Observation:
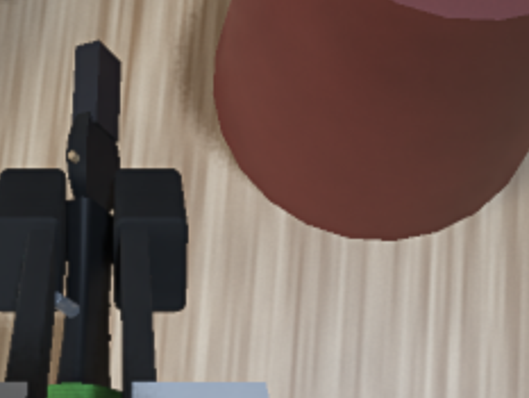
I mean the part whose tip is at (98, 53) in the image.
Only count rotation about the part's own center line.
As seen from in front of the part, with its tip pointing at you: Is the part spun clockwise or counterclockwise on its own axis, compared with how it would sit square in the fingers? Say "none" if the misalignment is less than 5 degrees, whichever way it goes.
clockwise
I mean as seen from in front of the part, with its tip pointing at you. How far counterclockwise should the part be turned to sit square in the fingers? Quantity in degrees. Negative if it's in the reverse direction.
+28
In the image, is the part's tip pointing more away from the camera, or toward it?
away
